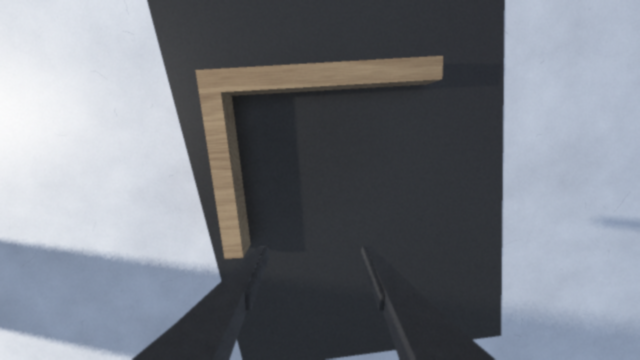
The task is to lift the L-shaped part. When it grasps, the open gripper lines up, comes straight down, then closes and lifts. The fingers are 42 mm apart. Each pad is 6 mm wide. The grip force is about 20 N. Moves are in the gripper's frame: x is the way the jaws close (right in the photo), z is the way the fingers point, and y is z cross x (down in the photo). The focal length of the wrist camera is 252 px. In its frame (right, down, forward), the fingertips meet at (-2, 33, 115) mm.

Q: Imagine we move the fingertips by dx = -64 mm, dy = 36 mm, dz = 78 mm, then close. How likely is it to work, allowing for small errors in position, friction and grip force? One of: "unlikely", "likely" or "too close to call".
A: too close to call

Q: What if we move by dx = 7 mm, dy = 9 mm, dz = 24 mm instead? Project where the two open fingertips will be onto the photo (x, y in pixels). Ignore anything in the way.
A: (290, 245) and (365, 245)

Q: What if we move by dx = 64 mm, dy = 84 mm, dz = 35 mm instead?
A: (379, 341) and (442, 341)
